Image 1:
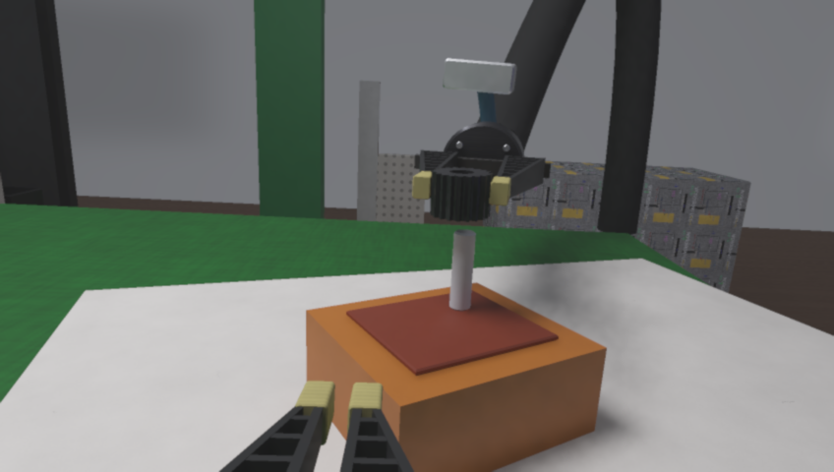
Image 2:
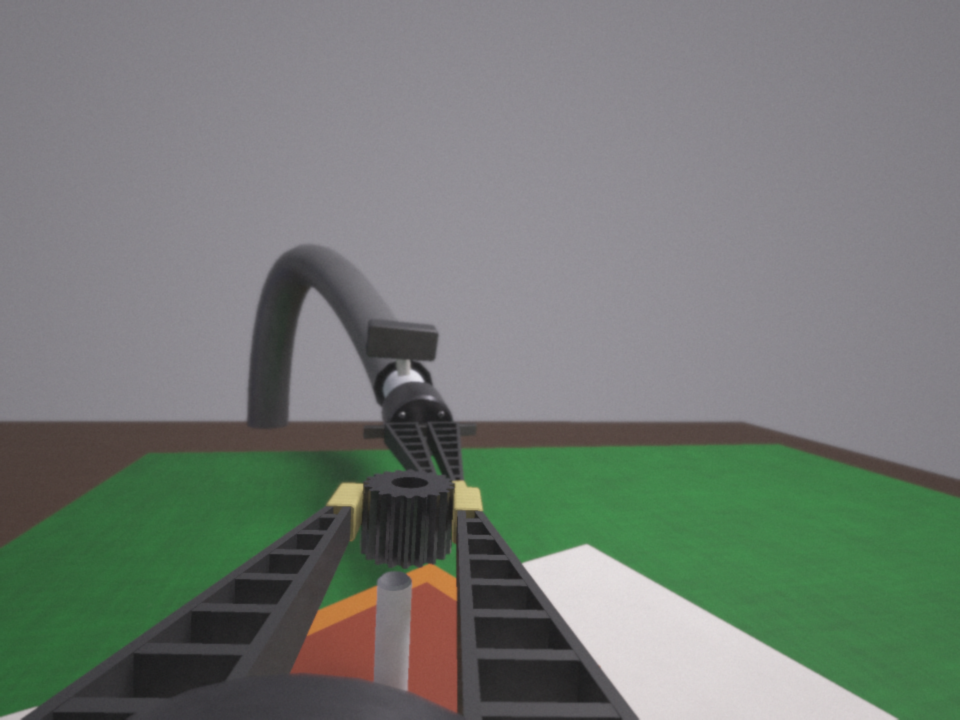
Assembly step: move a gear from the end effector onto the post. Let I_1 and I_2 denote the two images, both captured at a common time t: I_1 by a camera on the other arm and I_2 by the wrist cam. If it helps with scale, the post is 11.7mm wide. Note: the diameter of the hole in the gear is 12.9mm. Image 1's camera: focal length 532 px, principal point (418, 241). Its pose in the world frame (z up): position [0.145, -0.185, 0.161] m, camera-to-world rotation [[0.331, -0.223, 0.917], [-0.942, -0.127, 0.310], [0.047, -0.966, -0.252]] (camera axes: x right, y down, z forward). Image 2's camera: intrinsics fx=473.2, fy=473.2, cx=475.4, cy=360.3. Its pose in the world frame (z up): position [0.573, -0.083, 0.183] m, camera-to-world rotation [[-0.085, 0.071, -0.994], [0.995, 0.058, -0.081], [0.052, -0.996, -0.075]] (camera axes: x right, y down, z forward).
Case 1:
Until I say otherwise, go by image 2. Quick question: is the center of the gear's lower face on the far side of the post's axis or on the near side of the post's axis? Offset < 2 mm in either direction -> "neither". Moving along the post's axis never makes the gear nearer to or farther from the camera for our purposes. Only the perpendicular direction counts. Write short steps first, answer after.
Image 2: lower end at (406, 547), post at (394, 578)
Image 1: lower end at (459, 214), post at (465, 231)
Let g be the gap along the axis, d the offset away from image 2's camera, and s the offset to the right in image 2
s ≈ 3.5 mm
In image 2 it looks 9.9 mm out along the axis: 0.87 g + 0.49 d - 0.01 s = 9.9
In image 1 it looks 8.7 mm out along the axis: 0.97 g - 0.23 d = 8.7
Solving: g = 9.7 mm, d = 3.1 mm
=> Far side

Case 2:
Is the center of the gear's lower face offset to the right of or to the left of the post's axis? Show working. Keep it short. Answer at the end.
Lower end at (406, 547), post at (394, 578)
Gap along the axis ≈ 9.6 mm
Pushed straight on, it lands at (405, 573)
Its miss has a component of 10.1 px right
Scale that way ≈ 2.91 px/mm
Offset = 10.1 / 2.91 = 3.5 mm
=> Right

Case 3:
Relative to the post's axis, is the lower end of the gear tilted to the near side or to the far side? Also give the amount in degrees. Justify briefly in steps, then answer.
If it were straight, the gear would be seen about 64° from end-on
It's seen about 66° from end-on
Its rear end leans 66 - 64 = 2° to the far side, so its lower end points to the near side
=> Near side, 2°
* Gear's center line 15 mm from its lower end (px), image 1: (461, 186)
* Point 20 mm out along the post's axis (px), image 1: (467, 194)
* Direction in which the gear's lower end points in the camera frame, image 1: [-0.03, 0.96, 0.28]
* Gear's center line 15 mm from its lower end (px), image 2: (408, 504)
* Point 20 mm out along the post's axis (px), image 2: (397, 522)
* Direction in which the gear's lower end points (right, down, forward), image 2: [-0.06, 1.00, 0.04]
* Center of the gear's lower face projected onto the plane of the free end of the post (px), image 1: (458, 232)
